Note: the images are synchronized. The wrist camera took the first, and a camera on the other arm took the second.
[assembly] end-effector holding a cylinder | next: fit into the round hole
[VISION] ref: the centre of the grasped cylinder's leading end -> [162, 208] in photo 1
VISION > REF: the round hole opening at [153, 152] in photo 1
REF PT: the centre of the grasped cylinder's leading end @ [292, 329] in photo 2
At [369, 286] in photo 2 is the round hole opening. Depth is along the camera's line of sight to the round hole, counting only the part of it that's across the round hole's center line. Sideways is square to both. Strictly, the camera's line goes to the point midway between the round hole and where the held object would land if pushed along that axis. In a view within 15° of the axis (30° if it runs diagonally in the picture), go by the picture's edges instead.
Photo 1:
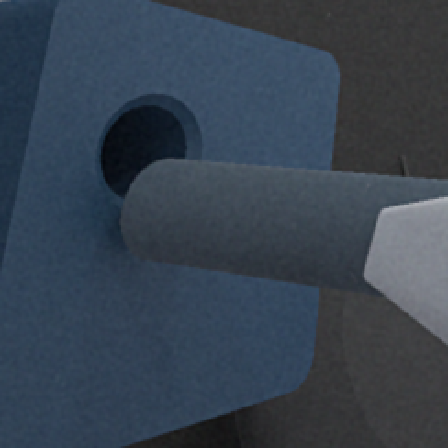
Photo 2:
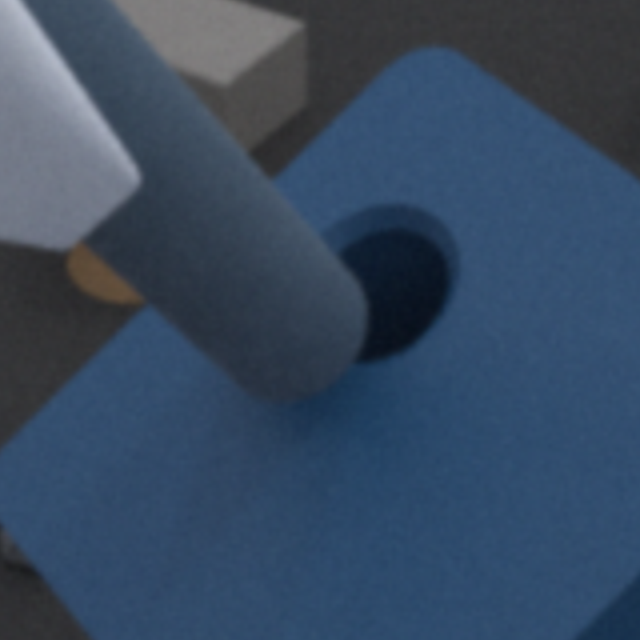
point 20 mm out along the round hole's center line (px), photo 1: [234, 154]
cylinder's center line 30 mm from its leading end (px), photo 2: [163, 196]
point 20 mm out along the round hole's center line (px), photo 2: [284, 181]
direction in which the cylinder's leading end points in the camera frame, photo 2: [0.39, 0.40, 0.82]
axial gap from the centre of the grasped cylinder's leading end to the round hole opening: 4.2 mm
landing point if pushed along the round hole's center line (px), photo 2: [310, 349]
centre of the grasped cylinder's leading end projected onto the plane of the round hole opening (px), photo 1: [146, 207]
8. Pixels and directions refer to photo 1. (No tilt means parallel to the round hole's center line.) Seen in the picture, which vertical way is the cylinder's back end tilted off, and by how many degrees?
Down, 2°
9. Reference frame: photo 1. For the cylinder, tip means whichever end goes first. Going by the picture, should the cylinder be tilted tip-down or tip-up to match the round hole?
tip-down
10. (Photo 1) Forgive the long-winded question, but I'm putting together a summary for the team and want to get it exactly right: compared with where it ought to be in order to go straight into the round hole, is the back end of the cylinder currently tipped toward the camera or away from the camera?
Away
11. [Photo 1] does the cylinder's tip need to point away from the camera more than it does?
yes
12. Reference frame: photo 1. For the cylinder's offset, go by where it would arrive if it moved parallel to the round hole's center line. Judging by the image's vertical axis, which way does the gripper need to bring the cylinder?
Up
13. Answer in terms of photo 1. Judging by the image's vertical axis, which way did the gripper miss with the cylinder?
Down
